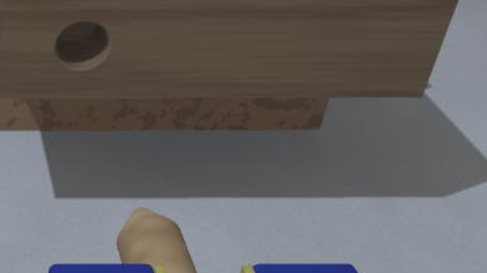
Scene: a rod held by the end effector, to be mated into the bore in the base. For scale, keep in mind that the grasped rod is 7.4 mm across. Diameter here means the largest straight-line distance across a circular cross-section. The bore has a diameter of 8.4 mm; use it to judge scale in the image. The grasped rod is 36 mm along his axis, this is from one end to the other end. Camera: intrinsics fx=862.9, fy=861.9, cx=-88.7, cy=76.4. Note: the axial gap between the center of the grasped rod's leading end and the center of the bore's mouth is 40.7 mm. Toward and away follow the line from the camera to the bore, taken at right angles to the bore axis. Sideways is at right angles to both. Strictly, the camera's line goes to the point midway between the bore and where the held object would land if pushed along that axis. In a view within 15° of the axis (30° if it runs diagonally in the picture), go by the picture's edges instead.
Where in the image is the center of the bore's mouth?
[82, 46]

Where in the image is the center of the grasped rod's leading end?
[140, 214]

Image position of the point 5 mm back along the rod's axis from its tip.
[150, 243]

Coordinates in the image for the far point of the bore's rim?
[90, 67]

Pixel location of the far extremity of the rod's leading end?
[142, 220]

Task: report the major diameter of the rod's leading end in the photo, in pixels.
18 px

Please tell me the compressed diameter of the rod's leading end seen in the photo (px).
13 px

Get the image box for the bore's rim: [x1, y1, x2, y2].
[56, 23, 109, 68]

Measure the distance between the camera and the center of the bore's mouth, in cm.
14.1 cm

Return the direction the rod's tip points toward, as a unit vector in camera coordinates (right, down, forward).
[0.00, -0.53, 0.85]

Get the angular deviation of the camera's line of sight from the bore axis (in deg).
32 degrees

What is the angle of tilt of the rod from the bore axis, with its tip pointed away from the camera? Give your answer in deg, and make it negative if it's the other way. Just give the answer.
0
